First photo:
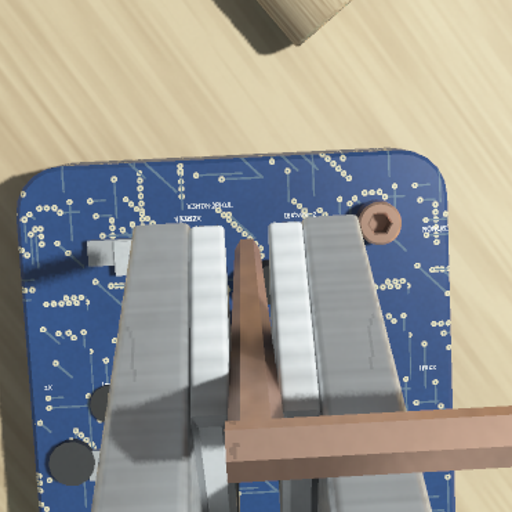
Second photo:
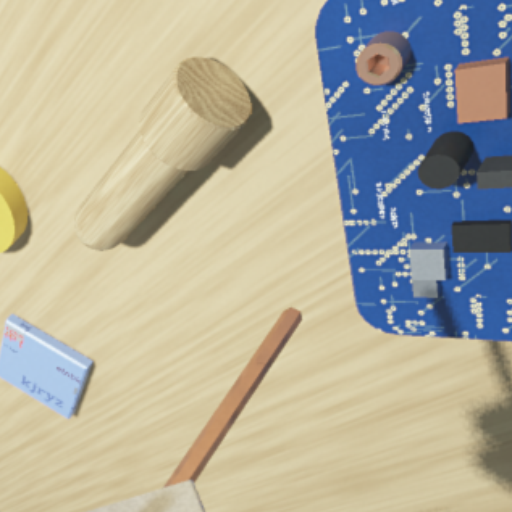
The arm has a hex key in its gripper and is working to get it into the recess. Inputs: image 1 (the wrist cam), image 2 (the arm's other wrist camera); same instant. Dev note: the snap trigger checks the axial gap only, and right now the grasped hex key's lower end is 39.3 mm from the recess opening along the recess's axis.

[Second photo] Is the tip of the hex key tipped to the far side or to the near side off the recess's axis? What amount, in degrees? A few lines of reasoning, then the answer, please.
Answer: Tip at x=293, y=314
30 mm back along its center line: x=209, y=438
If it were straight, that would be at x=209, y=438
The difference has a component of 0.0 px to the near side
At about 4.41 px/mm, that's 0.0 / 4.41 = 0.0 mm
Its tail end leans asin(0.0 / 30) = 0° that way
Final answer: 0°
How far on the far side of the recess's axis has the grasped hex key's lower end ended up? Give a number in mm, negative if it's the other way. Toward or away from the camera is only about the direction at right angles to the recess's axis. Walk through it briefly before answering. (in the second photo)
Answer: Tip at x=293, y=314, recess at x=377, y=65
Gap along the axis ≈ 39.3 mm
Pushed straight in, it lands at x=379, y=185
Its miss has a component of 105.3 px to the far side
Scale that way ≈ 5.71 px/mm
Offset = 105.3 / 5.71 = 18.4 mm
Final answer: 18.4
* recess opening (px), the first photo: x=380, y=223
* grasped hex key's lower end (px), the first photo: x=247, y=249
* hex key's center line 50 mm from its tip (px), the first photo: x=251, y=330
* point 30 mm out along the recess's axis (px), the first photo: x=409, y=246
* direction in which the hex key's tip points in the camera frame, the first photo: [-0.03, -0.13, 0.99]
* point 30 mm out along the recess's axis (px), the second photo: x=306, y=157
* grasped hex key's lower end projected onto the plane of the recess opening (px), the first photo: x=245, y=218
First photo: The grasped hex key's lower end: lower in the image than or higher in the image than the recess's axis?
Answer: higher
